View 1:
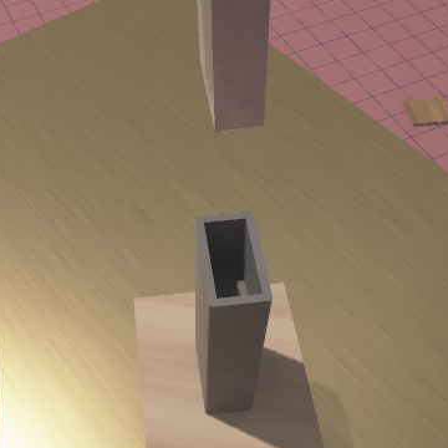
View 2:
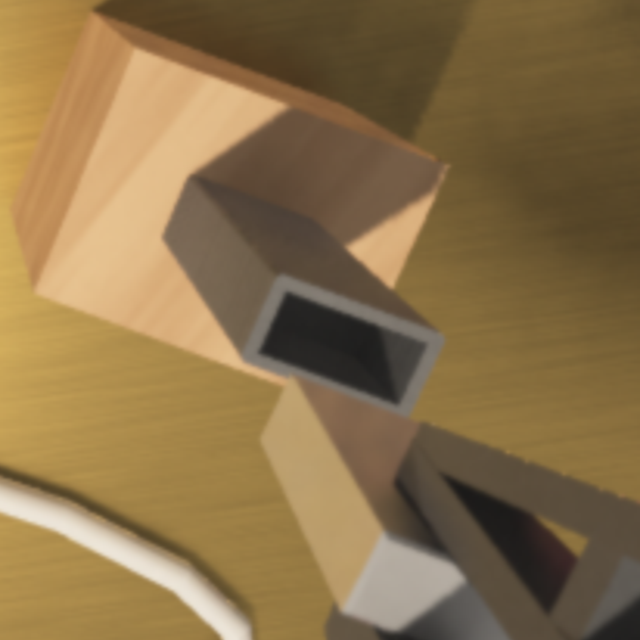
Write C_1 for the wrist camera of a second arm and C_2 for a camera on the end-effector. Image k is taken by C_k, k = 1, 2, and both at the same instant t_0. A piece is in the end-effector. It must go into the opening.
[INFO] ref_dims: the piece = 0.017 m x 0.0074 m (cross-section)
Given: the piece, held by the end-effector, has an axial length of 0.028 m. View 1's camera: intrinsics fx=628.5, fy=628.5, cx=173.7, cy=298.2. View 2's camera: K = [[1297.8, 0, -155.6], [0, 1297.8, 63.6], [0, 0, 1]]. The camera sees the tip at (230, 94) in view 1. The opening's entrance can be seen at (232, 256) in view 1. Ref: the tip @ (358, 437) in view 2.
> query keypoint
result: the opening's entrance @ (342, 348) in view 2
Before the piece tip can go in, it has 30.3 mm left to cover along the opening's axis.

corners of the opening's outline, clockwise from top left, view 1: (203, 222), (245, 218), (262, 293), (216, 298)
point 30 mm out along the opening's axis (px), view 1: (241, 135)
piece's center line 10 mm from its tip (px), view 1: (230, 37)
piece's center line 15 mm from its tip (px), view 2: (411, 520)
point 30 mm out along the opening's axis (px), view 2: (445, 465)
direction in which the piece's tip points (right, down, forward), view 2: [0.09, -0.19, 0.98]
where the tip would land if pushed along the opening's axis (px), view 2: (270, 324)
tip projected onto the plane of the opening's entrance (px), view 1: (223, 220)
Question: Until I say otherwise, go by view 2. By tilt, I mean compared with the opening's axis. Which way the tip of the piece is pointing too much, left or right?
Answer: It points too much to the right.
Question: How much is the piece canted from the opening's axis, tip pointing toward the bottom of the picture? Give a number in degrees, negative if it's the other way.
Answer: -1.8
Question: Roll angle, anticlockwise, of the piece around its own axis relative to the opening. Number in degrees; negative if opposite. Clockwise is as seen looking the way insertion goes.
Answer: 0.0
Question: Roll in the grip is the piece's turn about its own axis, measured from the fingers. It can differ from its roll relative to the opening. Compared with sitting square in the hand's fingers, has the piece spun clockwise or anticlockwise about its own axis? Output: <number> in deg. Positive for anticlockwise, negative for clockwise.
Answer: 0.0
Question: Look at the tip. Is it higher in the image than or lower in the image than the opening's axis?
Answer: higher
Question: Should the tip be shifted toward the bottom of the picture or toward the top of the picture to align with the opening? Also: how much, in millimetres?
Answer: down, 2.8 mm
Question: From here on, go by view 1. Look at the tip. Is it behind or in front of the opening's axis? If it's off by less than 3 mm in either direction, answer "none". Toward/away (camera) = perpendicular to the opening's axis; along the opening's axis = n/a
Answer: behind
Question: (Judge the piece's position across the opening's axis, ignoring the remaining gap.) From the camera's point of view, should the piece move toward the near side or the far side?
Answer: Toward the near side.
